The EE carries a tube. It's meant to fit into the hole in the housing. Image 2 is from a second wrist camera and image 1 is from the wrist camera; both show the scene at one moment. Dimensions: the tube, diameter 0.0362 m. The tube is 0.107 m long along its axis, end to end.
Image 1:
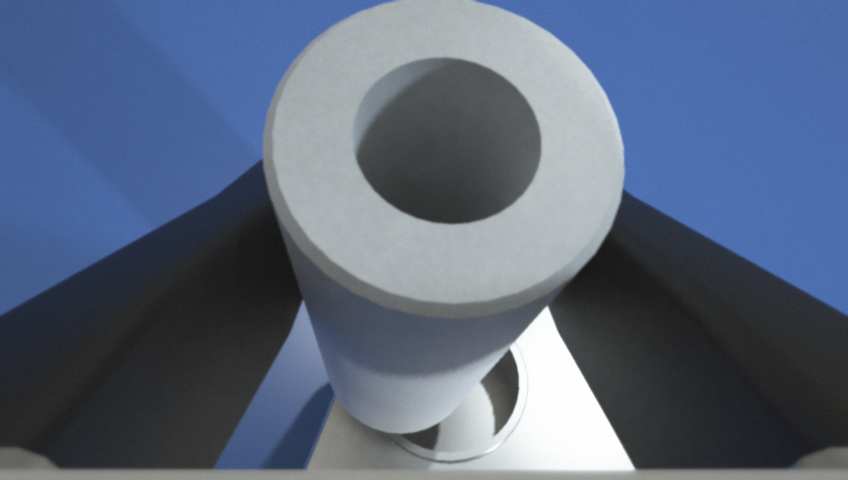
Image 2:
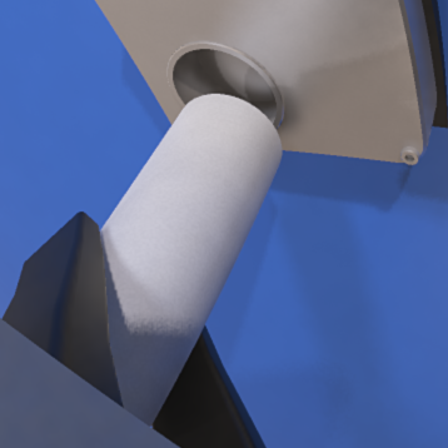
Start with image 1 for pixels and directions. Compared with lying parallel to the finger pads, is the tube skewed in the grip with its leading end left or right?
Left
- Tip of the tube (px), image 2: [229, 140]
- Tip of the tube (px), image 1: [400, 356]
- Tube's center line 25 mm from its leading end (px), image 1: [405, 332]
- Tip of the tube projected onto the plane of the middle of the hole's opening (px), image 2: [239, 121]
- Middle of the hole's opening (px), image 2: [223, 94]
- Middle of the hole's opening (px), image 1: [447, 378]
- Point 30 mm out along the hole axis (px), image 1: [451, 334]

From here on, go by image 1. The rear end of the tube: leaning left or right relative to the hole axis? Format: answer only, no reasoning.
Right

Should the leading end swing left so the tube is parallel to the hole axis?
No

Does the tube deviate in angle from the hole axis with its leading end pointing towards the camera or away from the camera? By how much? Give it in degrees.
9° away

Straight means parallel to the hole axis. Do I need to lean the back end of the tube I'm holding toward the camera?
No.
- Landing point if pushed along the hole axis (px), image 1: [401, 369]
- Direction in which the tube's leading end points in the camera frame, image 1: [-0.08, 0.36, 0.93]
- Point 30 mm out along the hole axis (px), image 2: [183, 160]

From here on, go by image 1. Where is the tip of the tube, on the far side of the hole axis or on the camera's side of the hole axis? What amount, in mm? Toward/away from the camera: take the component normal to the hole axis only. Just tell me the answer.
2 mm to the far side

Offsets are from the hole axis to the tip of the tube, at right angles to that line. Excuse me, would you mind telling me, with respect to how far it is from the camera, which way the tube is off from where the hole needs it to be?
Too far from the camera
